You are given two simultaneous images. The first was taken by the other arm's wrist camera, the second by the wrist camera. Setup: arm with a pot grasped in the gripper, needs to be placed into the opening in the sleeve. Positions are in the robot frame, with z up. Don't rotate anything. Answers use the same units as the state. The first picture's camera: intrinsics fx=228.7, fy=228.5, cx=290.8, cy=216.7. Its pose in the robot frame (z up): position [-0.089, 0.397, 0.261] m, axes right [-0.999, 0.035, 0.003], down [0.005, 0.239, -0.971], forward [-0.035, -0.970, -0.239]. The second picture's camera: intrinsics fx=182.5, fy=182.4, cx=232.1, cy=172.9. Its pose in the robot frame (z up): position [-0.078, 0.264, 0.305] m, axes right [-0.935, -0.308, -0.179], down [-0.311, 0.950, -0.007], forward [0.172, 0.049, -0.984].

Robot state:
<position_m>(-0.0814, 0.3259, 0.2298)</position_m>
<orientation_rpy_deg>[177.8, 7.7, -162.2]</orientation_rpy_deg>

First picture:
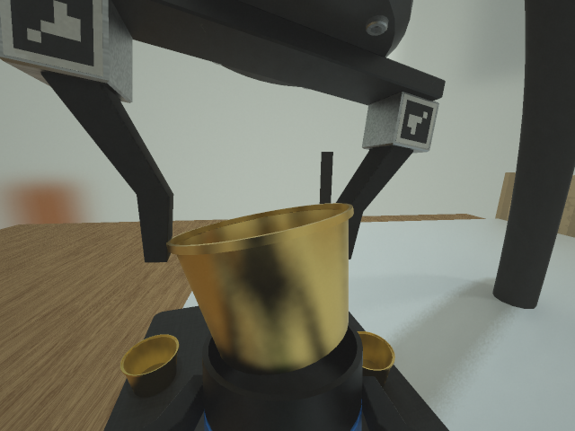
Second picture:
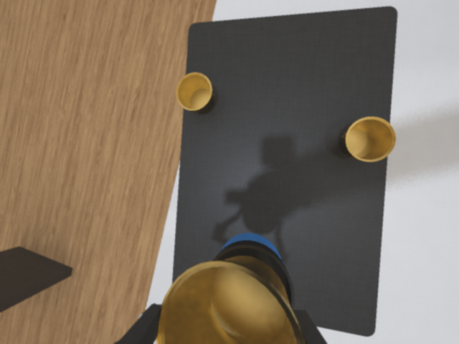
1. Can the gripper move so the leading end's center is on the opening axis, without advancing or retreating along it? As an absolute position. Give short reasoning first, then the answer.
Now at (-0.0814, 0.3259, 0.2298)
Move by (0.0000, -0.0005, -0.0001)
x: -0.0814 + 0.0000 = -0.0814
y: 0.3259 - 0.0005 = 0.3254
z: 0.2298 - 0.0001 = 0.2297
Answer: (-0.0814, 0.3254, 0.2297)
